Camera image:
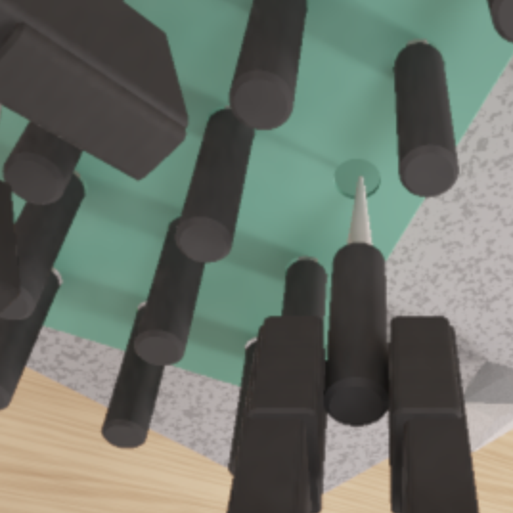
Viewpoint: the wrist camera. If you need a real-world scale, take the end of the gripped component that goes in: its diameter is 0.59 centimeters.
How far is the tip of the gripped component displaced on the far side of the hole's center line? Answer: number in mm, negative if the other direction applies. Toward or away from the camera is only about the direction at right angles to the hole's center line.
-0.6
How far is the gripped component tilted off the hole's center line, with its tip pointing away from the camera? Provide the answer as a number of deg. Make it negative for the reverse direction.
6
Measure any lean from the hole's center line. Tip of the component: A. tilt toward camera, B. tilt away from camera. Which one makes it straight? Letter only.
A
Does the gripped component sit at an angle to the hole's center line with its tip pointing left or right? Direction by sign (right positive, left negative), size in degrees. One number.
0
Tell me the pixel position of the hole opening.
(357, 179)
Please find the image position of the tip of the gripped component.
(360, 177)
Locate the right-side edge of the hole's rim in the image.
(380, 180)
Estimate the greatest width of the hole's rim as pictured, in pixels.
47
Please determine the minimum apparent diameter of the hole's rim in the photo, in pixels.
41
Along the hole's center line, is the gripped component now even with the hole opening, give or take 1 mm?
yes
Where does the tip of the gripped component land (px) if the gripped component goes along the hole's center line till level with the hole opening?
(360, 177)
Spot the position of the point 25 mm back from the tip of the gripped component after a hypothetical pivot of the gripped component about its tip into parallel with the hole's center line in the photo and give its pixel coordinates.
(359, 243)
